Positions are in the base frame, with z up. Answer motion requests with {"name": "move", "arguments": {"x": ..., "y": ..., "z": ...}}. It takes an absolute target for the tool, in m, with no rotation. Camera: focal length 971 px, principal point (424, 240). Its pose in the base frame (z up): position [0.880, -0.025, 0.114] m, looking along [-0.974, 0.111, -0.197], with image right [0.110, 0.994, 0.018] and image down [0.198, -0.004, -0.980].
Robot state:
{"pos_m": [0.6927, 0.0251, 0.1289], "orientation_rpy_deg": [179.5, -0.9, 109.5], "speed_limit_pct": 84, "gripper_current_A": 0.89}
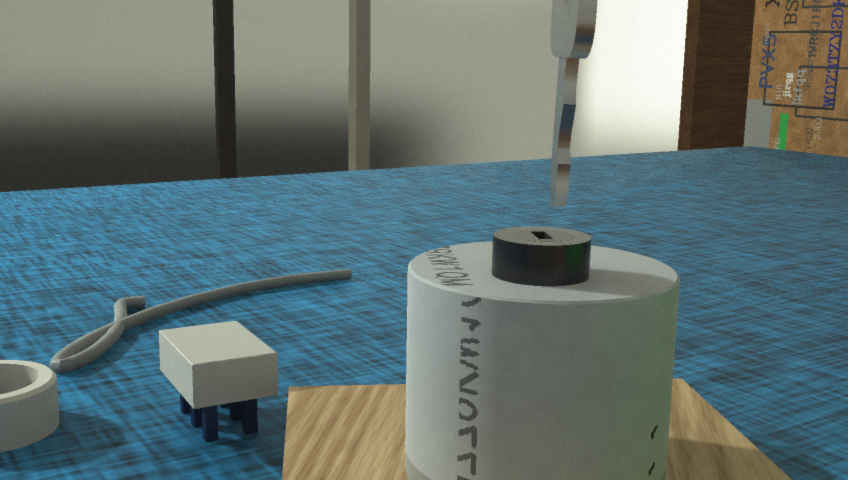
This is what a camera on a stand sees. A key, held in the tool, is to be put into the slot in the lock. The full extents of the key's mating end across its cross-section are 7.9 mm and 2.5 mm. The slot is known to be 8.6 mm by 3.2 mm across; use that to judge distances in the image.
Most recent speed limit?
84%

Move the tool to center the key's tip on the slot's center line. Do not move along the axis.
{"name": "move", "arguments": {"x": 0.6815, "y": 0.0248, "z": 0.1289}}
